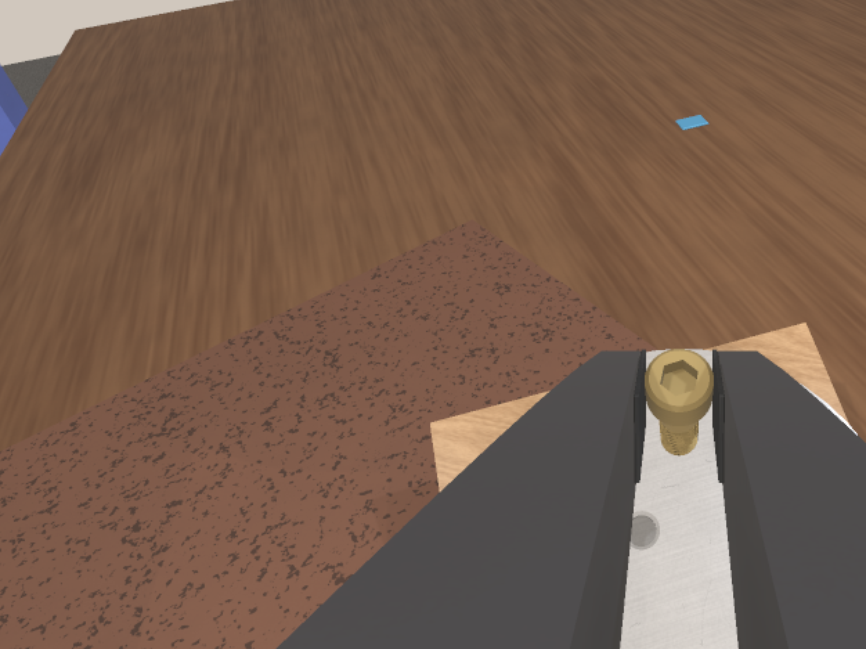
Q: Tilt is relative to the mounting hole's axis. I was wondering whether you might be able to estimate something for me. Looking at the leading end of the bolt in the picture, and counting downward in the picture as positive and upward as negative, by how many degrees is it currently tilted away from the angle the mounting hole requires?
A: +5°
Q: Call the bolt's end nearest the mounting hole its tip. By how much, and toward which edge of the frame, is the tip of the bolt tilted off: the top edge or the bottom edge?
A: 5° toward the bottom edge
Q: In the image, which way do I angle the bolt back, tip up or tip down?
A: Tip up
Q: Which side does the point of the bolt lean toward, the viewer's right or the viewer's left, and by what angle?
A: The viewer's right, 3°
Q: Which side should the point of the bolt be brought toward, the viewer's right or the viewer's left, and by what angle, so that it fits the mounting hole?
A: The viewer's left, 3°
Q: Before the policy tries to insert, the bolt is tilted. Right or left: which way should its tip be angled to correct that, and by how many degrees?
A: Left, 3 degrees
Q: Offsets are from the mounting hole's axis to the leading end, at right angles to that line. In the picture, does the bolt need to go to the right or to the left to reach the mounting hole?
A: It needs to go to the left.
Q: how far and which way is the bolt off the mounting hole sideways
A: 6.8 mm right
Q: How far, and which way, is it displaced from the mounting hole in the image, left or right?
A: 6.8 mm right
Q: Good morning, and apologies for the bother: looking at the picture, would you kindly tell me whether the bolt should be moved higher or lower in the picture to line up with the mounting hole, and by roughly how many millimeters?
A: Lower, by 2.6 mm
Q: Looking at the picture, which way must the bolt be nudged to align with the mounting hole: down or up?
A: Down
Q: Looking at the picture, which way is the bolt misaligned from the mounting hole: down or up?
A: Up
